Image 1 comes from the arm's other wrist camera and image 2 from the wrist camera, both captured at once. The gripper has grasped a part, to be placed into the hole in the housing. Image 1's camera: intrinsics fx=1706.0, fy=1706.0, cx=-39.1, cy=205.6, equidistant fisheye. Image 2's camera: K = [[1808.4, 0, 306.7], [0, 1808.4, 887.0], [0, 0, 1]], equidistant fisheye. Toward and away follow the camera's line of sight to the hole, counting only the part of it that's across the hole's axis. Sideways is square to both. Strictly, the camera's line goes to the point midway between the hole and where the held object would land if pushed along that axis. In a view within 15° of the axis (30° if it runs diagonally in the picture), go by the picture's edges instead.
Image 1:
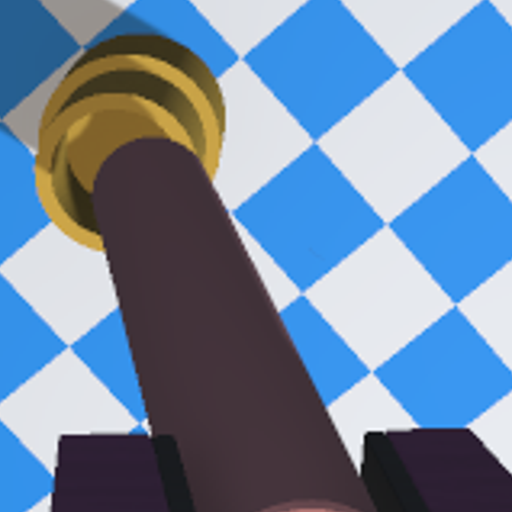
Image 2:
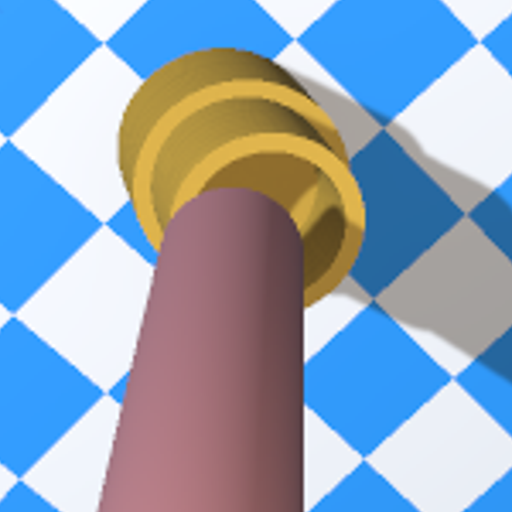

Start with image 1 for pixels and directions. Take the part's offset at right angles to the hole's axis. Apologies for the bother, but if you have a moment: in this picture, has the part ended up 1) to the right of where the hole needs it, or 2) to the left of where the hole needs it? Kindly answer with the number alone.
1
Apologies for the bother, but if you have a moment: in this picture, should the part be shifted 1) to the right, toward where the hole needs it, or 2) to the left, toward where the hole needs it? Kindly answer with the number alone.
2
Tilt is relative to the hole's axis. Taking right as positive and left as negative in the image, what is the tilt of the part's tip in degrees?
-11.0°
